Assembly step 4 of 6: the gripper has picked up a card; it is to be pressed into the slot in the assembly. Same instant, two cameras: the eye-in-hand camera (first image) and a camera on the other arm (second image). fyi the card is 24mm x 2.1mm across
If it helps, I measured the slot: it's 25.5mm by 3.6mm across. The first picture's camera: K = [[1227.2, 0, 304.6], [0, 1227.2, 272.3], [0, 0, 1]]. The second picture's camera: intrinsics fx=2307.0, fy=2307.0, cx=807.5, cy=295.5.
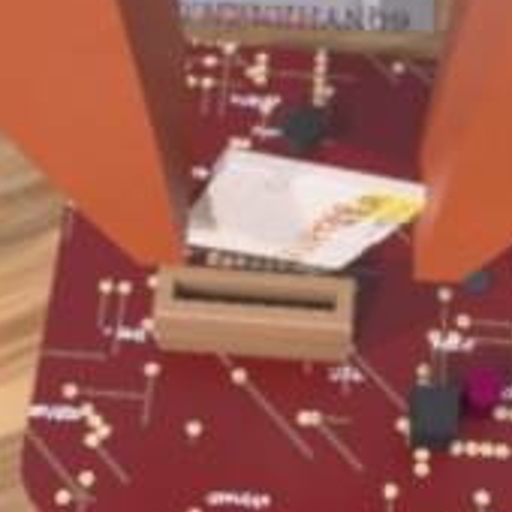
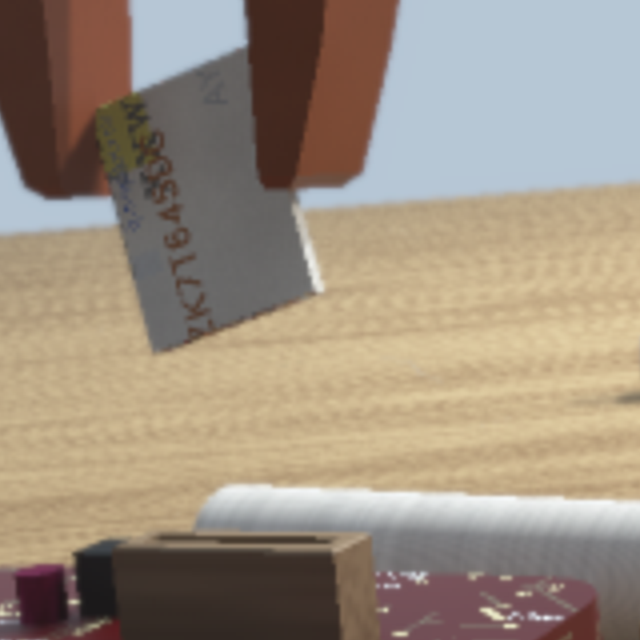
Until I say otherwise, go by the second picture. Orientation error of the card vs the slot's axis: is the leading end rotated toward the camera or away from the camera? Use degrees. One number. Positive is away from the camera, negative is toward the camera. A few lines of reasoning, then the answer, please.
If it were straight, the card would be seen about 82° from end-on
It's seen about 101° from end-on
Its tail end leans 101 - 82 = 19° away from the camera, so its leading end points toward the camera
=> -19
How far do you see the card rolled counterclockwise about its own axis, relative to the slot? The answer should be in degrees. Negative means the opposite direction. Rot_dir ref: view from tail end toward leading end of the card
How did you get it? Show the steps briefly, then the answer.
Across its leading end, its midline runs from (157, 354) to (320, 292)
Matched to the slot, that would run from (158, 354) to (319, 292)
So it's rolled about 1° counterclockwise
=> 1
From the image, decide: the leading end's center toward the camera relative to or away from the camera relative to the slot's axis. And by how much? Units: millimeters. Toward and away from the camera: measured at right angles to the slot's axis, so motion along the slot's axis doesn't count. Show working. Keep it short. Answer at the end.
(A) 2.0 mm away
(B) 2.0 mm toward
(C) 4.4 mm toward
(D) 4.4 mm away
The second picture: leading end at (237, 324), slot at (240, 539)
The first picture: leading end at (253, 247), slot at (254, 295)
Let g be the gap along the axis, d the offset away from the second picture's camera, and s the offset to the right in the second picture
s ≈ 2.3 mm
In the second picture it looks 26.0 mm out along the axis: 0.98 g + 0.22 d = 26.0
In the first picture it looks 6.5 mm out along the axis: 0.43 g - 0.8 d - 0.41 s = 6.5
Solving: g = 25.5 mm, d = 4.4 mm
=> D
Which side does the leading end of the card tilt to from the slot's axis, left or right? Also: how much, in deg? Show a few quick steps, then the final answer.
Leading end at (237, 324)
30 mm back along its center line: (176, 93)
If it were straight, that would be at (212, 77)
The difference has a component of 37.7 px left
At about 8.47 px/mm, that's 37.7 / 8.47 = 4.5 mm
Its tail end leans asin(4.5 / 30) = 9° that way, so its leading end points right
=> 9 degrees right
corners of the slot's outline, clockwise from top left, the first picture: (174, 278), (337, 290), (336, 311), (171, 299)
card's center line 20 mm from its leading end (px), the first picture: (299, 205)
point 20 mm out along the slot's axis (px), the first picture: (253, 234)
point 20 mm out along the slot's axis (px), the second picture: (223, 377)
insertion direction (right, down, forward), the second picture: [0.07, 0.99, 0.14]
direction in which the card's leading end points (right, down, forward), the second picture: [0.29, 0.95, -0.14]
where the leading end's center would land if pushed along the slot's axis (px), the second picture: (258, 529)
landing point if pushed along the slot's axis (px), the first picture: (255, 324)
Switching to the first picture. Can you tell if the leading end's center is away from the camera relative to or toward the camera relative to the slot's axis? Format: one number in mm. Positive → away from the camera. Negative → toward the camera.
-5.0
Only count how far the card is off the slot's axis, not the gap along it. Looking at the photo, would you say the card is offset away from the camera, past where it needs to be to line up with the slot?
No
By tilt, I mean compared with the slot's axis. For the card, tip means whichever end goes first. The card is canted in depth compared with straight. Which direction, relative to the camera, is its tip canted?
Away from the camera
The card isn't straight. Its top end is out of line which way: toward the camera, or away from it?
toward
